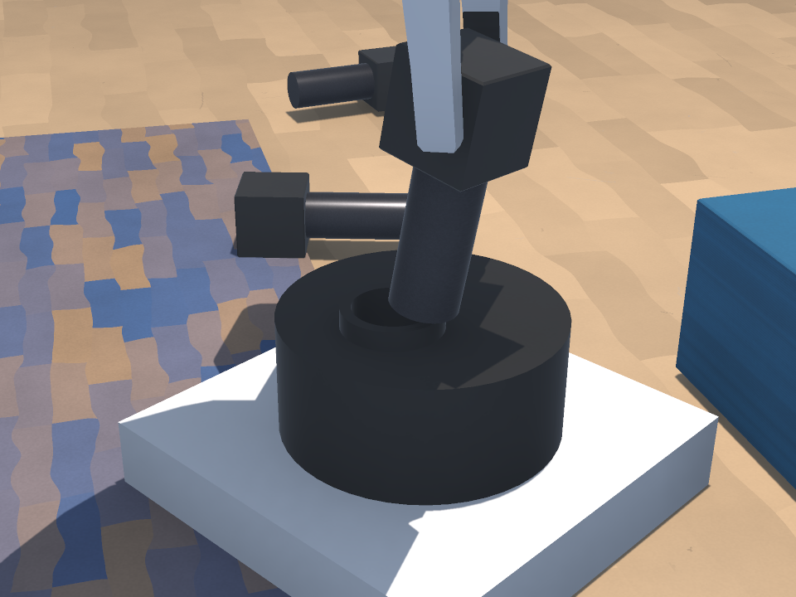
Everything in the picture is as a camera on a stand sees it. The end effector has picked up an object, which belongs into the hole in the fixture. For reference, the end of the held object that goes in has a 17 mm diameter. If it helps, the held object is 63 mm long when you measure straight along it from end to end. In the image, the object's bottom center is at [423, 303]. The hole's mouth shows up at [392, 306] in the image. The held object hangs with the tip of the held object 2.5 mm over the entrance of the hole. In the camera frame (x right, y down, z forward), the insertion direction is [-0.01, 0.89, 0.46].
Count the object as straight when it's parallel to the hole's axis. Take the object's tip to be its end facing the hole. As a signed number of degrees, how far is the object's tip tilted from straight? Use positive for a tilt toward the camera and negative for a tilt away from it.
-4°

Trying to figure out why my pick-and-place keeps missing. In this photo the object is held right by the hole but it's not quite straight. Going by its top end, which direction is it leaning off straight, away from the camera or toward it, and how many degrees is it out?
Toward the camera, 4°

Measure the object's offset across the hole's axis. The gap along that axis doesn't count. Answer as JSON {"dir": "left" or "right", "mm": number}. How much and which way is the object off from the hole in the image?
{"dir": "right", "mm": 7.4}

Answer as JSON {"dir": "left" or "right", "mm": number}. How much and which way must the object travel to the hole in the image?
{"dir": "left", "mm": 7.4}

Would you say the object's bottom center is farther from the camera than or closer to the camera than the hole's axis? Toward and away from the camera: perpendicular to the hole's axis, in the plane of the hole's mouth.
closer

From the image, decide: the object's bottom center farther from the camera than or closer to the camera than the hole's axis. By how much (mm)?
closer, 3.0 mm

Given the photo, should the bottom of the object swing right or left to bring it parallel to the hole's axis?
right
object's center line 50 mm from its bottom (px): [463, 108]
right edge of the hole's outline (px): [434, 307]
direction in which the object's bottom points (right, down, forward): [-0.16, 0.84, 0.51]
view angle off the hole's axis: 62 degrees
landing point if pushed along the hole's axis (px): [423, 312]
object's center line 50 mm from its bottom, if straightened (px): [428, 100]
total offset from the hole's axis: 8.0 mm
